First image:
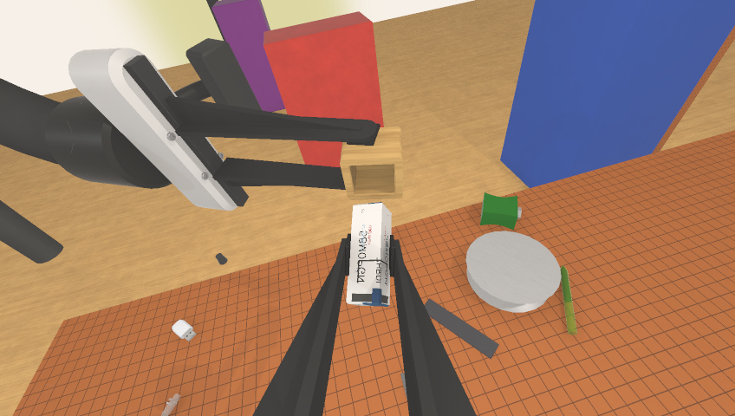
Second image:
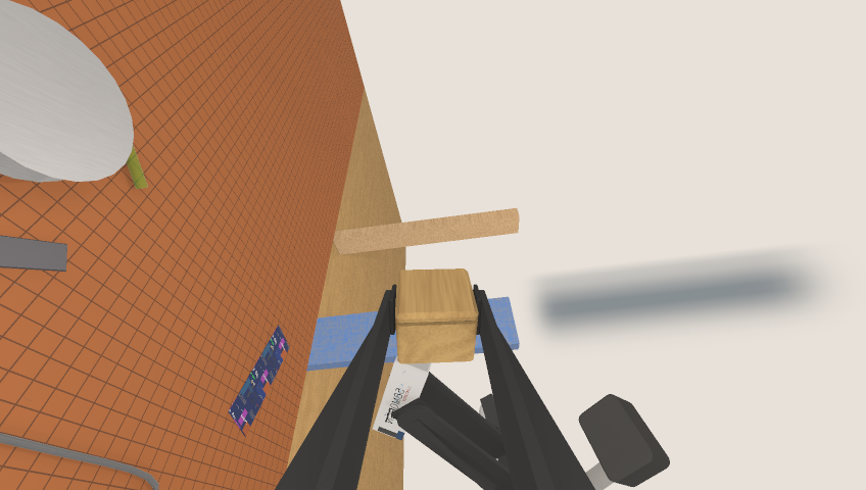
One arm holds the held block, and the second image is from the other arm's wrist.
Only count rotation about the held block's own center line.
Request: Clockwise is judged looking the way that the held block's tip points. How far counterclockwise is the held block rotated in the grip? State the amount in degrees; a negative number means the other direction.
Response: 21

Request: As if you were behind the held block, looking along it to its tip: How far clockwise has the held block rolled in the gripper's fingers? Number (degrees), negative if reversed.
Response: -21
